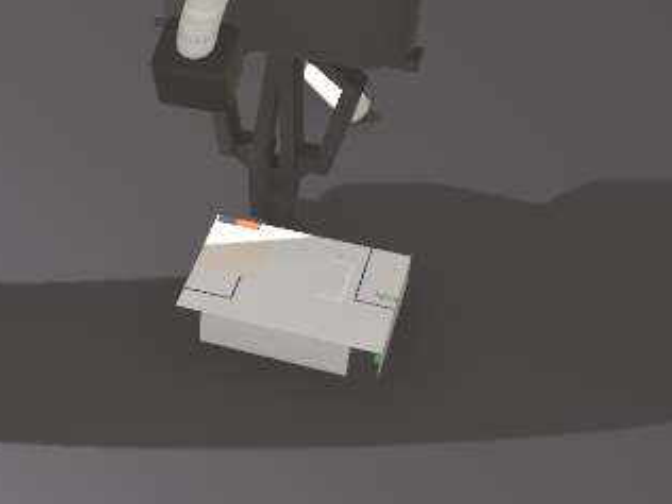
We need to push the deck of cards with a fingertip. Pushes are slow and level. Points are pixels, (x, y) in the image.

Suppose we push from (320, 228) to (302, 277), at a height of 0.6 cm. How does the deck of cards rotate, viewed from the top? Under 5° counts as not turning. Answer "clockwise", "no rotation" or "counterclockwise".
no rotation
